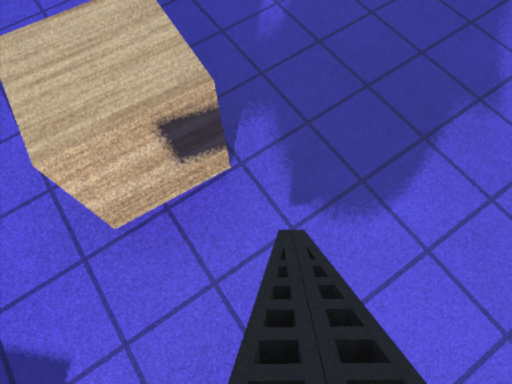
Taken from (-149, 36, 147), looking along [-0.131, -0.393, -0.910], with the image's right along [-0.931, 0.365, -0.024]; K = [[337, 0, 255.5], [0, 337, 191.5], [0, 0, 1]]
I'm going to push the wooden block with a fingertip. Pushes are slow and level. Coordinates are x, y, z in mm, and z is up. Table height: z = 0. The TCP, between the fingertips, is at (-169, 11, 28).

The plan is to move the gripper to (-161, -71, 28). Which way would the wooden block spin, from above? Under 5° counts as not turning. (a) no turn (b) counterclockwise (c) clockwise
b
